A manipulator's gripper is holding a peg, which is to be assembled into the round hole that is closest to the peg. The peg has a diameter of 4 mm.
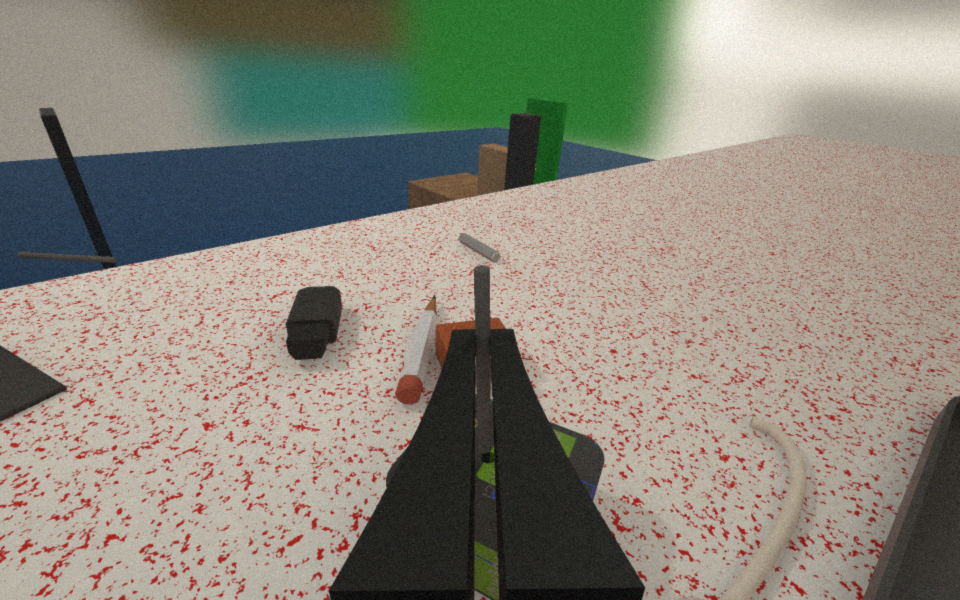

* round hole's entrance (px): (488, 457)
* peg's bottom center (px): (484, 449)
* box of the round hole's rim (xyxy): [480, 451, 495, 463]
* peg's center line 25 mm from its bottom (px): (483, 385)
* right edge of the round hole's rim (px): (495, 458)
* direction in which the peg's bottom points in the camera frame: [0.02, 0.89, 0.46]
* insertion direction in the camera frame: [-0.06, 0.87, 0.49]
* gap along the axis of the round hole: 3.6 mm
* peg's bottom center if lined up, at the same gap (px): (488, 449)
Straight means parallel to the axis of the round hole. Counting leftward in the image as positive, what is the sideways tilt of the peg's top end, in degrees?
4°
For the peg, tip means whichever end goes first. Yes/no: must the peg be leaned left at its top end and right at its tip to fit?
no
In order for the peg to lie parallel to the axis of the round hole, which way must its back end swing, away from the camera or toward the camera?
toward
